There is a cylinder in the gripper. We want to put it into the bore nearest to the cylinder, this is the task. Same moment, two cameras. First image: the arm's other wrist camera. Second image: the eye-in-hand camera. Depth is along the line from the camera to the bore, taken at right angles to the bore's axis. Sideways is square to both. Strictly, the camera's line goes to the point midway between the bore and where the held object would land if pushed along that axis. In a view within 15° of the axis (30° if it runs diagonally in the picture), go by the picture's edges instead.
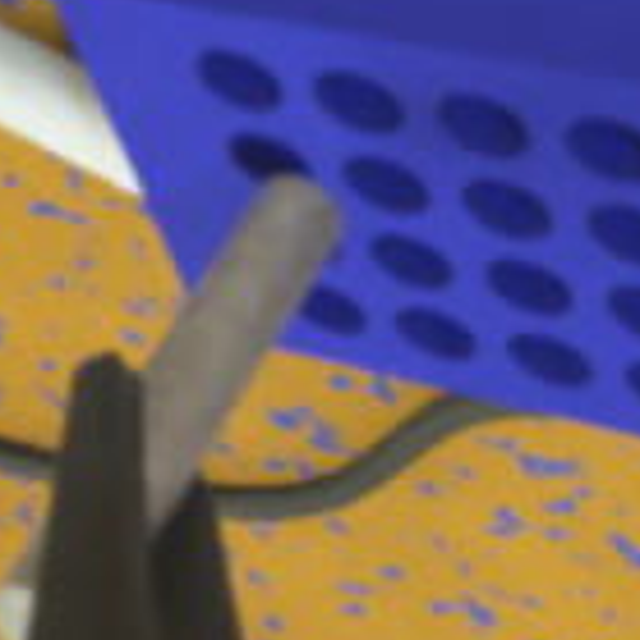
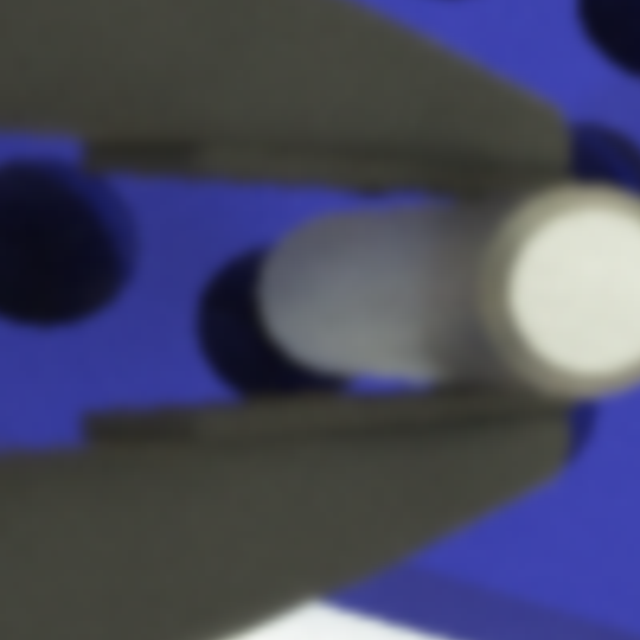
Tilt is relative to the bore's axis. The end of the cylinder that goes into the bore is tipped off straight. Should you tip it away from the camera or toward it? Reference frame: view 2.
toward
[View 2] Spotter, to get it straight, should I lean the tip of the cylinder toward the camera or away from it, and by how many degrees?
Toward the camera, 7°
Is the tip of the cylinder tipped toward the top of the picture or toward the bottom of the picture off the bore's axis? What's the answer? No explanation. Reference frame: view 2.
Up
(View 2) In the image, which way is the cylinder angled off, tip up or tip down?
Tip up
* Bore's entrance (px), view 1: (357, 103)
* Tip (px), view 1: (307, 202)
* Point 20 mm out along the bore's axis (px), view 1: (262, 295)
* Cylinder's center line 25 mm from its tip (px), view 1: (161, 430)
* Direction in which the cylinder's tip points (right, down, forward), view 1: [0.44, -0.56, 0.70]
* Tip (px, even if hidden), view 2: (345, 291)
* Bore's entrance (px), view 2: (287, 325)
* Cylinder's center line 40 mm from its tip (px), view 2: (567, 291)
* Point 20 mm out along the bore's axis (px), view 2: (395, 259)
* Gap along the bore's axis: 10.6 mm
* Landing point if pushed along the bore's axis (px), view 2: (290, 325)
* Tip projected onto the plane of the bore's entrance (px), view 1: (356, 103)
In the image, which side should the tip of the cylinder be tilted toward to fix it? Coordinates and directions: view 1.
Left
